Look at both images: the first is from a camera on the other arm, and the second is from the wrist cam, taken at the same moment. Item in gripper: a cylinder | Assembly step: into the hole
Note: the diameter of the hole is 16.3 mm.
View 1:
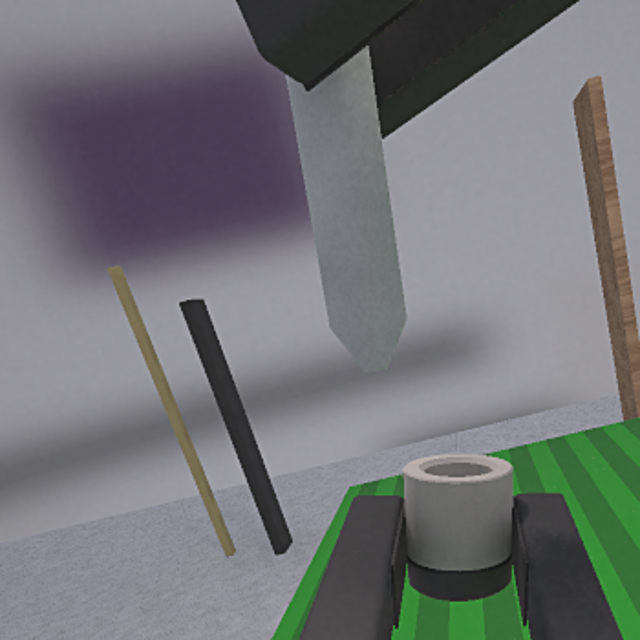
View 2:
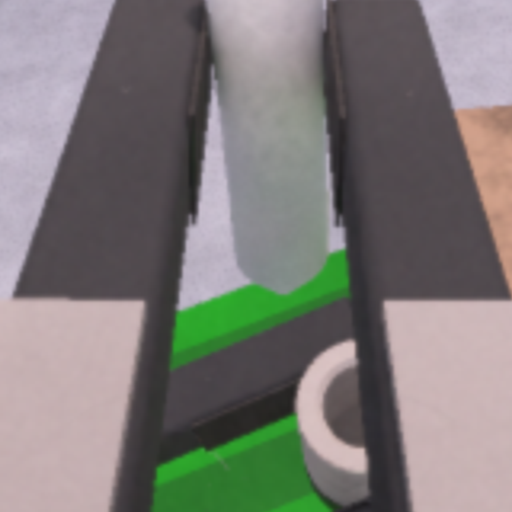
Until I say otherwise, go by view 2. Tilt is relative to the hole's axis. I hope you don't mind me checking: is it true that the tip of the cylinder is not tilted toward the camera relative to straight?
No
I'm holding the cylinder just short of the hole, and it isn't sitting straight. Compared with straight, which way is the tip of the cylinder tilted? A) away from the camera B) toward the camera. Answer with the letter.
B
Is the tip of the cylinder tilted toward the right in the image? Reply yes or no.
no
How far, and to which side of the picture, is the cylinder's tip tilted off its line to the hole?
3° to the left
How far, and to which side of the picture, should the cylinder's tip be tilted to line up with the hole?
3° to the right
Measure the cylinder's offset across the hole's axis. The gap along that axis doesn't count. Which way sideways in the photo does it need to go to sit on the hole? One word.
right
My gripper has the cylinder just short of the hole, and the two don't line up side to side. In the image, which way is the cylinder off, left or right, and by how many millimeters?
Left, 12 mm
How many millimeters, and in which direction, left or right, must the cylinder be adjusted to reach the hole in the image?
12 mm, right
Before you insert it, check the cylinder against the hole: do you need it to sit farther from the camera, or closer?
Closer
